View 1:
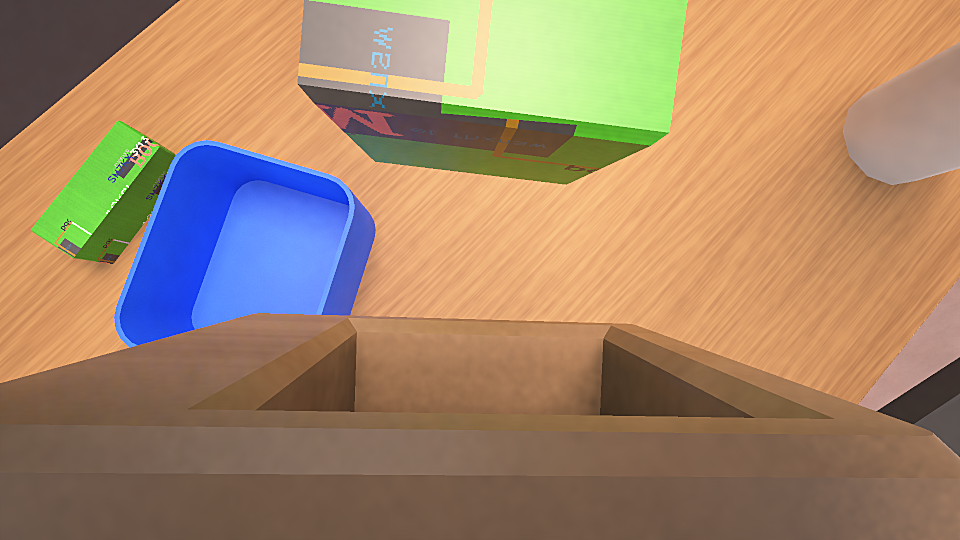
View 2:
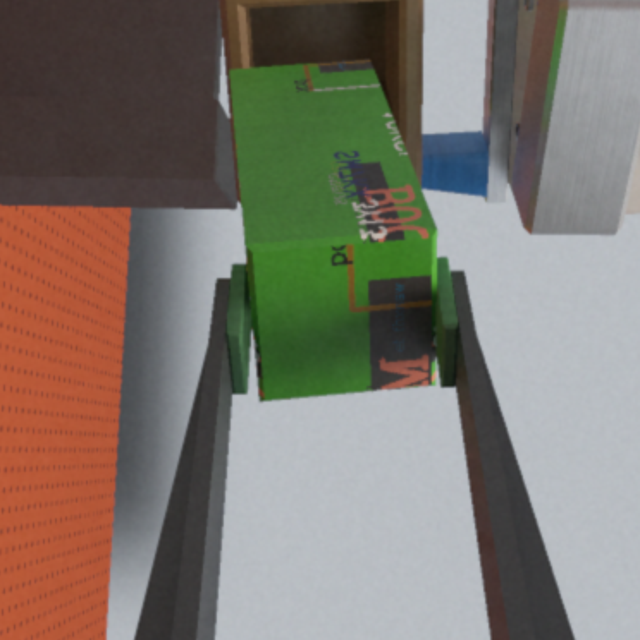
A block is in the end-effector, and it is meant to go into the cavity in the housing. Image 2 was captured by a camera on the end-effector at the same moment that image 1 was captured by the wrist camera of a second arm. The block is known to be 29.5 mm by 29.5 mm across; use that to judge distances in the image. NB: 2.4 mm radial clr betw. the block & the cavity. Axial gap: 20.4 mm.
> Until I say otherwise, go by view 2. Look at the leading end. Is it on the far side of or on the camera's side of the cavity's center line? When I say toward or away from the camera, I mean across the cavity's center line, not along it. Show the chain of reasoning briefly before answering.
View 2: leading end at (302, 128), cavity at (325, 78)
View 1: leading end at (477, 155), cavity at (495, 348)
Let g be the gap along the axis, d the offset away from view 2's camera, and s the offset to the right in view 2
s ≈ -6.1 mm
In view 2 it looks 9.9 mm out along the axis: 0.41 g + 0.91 d + 0.02 s = 9.9
In view 1 it looks 21.1 mm out along the axis: 0.98 g - 0.03 d - 0.19 s = 21.1
Solving: g = 20.4 mm, d = 1.8 mm
So: Far side
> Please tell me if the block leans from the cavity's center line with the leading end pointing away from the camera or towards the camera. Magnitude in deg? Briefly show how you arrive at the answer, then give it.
If it were straight, the block would be seen about 27° from end-on
It's seen about 23° from end-on
Its back end leans 27 - 23 = 4° towards the camera, so its leading end points away from the camera
So: Away, 4 degrees
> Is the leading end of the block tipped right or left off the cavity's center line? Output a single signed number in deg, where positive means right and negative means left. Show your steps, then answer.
Leading end at (302, 128)
50 mm back along its center line: (326, 234)
If it were straight, that would be at (313, 252)
The difference has a component of 14.8 px right
At about 5.55 px/mm, that's 14.8 / 5.55 = 2.7 mm
Its back end leans asin(2.7 / 50) = 3° that way, so its leading end points left
So: -3
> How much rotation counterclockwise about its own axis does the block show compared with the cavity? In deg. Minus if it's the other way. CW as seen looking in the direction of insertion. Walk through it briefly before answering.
Across its leading end, its midline runs from (239, 133) to (366, 123)
Matched to the cavity, that would run from (239, 133) to (366, 123)
So it's rolled about 0°
So: 0
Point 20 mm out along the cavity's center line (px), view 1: (502, 146)
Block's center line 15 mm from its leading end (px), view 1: (492, 17)
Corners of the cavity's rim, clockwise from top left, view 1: (232, 400), (357, 319), (603, 326), (789, 409)
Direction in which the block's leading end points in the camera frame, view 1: [-0.11, 0.99, 0.07]
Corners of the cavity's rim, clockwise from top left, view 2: (245, 10), (399, 2), (399, 140), (256, 148)
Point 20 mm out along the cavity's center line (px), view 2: (330, 116)
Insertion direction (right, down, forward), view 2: [-0.06, -0.57, 0.82]
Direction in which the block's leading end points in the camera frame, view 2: [-0.10, -0.51, 0.86]
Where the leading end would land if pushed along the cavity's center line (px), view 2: (299, 88)
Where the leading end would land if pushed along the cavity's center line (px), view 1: (470, 337)
